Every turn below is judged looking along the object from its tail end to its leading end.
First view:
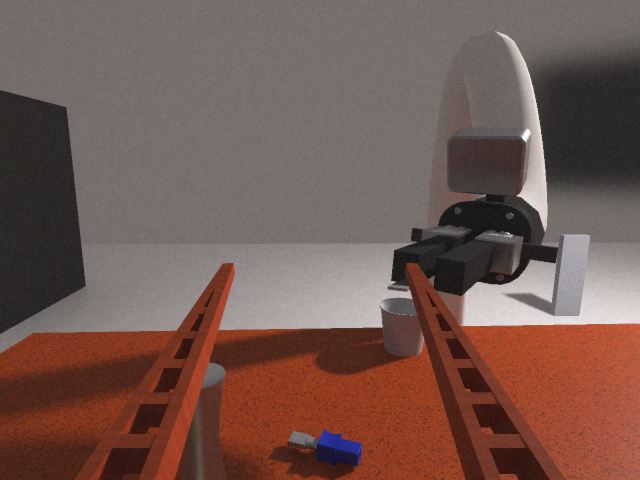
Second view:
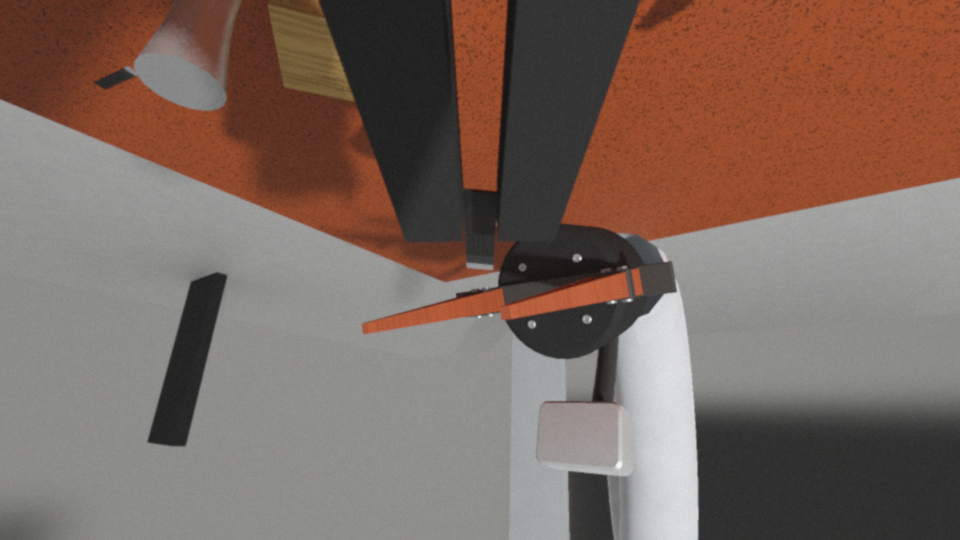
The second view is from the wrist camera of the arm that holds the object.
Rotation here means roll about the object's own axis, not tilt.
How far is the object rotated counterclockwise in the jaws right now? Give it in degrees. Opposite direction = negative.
-6
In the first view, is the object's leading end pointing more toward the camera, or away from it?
toward
